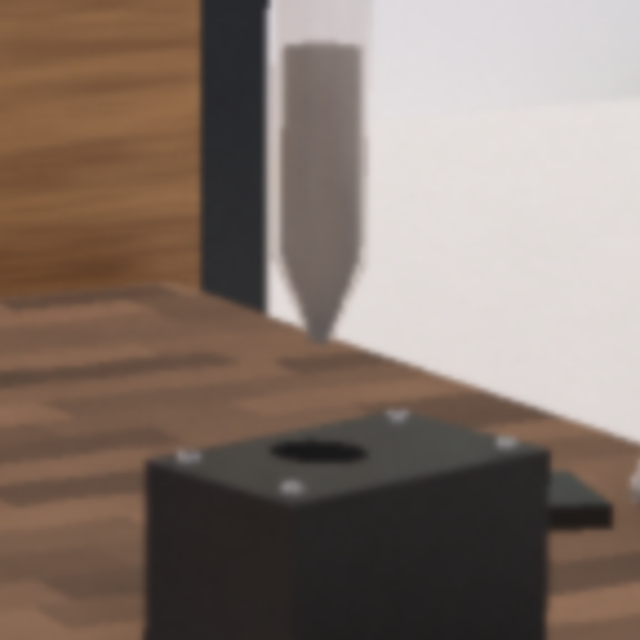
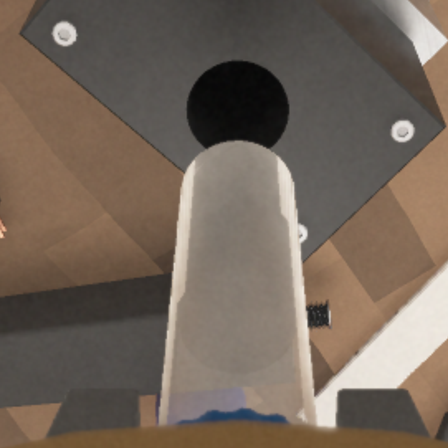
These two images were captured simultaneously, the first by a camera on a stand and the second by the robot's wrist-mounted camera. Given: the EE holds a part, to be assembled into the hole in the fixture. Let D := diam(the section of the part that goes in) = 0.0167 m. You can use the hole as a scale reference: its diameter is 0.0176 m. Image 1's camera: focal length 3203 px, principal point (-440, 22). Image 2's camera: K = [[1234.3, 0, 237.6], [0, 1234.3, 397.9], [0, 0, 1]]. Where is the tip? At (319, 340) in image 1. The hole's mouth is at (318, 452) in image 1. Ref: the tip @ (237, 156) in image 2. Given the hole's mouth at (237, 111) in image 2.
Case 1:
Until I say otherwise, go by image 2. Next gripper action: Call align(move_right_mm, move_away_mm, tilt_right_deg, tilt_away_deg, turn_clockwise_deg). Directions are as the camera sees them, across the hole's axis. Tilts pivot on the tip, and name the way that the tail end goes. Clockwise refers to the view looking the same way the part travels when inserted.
align(0.0, 0.0, 0, 0, 0)
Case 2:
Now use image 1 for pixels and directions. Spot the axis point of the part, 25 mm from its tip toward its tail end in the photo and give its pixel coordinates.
(320, 204)
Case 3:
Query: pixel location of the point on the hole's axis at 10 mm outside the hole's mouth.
(319, 398)
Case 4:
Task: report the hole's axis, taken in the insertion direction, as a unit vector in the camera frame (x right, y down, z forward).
[0.02, 0.99, 0.12]
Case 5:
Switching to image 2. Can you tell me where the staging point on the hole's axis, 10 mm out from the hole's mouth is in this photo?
(237, 132)
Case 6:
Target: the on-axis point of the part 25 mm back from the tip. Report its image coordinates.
(237, 223)
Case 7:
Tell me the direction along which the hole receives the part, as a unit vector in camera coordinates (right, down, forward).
[0.00, -0.54, 0.84]
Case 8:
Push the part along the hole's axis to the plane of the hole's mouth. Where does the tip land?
(237, 111)
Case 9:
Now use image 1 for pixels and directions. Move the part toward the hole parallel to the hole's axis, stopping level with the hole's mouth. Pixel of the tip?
(318, 452)
